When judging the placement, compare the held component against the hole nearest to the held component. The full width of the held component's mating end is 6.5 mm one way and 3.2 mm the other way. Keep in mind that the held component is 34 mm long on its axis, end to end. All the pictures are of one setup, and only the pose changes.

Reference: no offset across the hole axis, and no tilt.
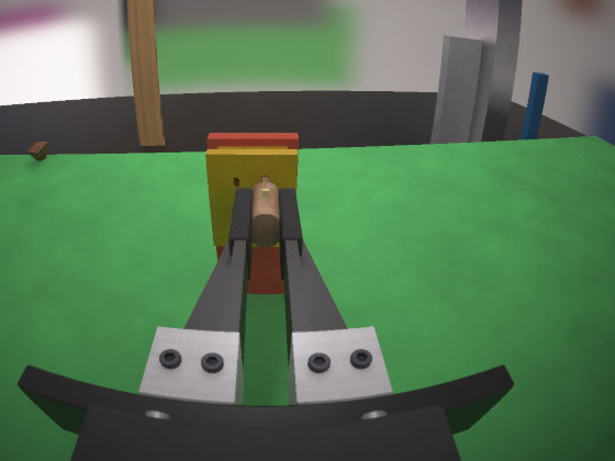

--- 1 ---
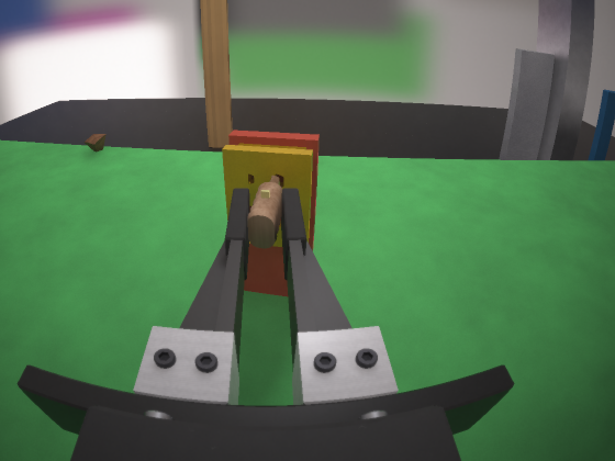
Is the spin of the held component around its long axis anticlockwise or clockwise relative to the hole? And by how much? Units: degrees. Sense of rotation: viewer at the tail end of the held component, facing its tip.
1 degree anticlockwise
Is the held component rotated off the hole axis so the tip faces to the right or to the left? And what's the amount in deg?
4 degrees left
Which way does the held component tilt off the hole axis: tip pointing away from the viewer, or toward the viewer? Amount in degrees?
2 degrees toward
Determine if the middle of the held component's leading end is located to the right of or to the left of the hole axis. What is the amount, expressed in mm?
1 mm left
